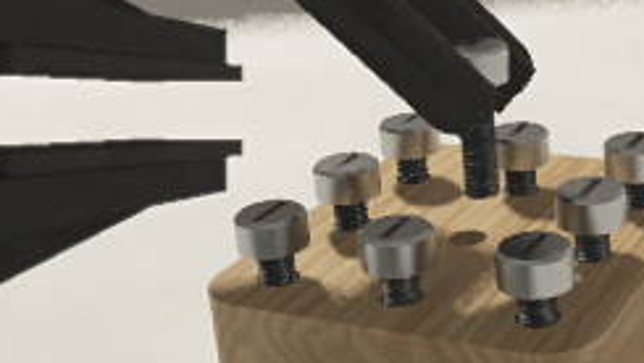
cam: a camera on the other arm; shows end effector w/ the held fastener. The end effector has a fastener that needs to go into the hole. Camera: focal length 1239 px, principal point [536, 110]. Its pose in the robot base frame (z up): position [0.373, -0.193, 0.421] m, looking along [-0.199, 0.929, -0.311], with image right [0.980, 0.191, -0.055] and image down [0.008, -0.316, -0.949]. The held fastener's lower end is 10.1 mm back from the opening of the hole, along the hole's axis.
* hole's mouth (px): [467, 237]
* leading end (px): [482, 193]
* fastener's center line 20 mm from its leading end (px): [473, 73]
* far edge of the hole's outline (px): [466, 229]
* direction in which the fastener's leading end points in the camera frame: [0.06, 0.95, 0.29]
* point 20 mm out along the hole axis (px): [458, 125]
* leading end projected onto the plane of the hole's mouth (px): [486, 251]
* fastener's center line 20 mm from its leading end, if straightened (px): [473, 74]
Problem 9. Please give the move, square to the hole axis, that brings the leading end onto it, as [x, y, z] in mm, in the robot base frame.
[-4.5, 4.9, 0.0]
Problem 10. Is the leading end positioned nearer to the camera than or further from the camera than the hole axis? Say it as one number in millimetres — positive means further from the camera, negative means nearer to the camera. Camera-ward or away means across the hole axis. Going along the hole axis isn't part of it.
-5.9
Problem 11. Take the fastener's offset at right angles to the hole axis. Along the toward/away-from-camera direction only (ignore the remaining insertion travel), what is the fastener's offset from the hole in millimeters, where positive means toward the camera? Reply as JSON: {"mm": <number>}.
{"mm": 5.9}
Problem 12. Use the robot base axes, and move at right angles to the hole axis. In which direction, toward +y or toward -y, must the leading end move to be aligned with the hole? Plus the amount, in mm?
+y, 4.9 mm
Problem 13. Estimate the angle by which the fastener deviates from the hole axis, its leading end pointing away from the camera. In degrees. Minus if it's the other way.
-1.2
